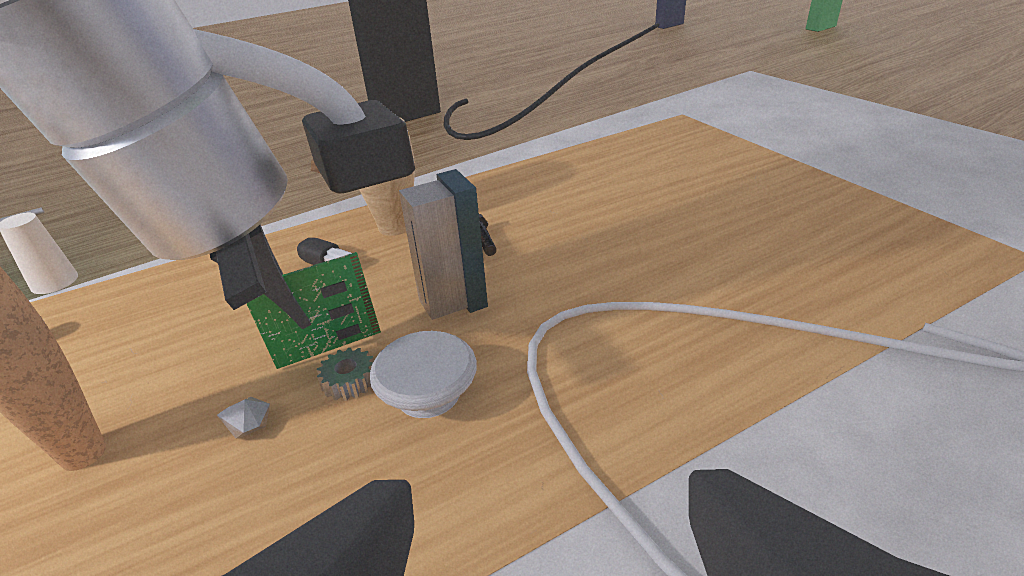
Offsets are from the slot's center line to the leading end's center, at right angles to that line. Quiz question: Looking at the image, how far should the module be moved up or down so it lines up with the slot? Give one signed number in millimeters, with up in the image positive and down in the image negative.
+7.0 mm
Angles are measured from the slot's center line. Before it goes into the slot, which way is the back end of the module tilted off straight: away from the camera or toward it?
The back end is tilted 3.4° away from the camera.
